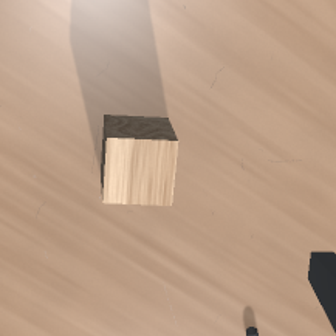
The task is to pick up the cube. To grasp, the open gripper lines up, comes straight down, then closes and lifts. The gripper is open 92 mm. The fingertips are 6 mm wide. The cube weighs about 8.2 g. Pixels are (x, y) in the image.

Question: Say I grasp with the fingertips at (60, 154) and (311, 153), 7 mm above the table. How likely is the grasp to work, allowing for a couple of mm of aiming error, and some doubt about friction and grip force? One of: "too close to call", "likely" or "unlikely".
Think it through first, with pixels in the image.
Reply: Way in: clear.
The fingers overlap it by 17 mm from their tips.
Width at the pads: 23 mm
Once gripped, the pads press on it head-on.
Weight: about 8.2 g
Center of mass: (136, 158), 1 mm horizontally from the middle of where it's gripped
The pads can hold that.
Answer: likely
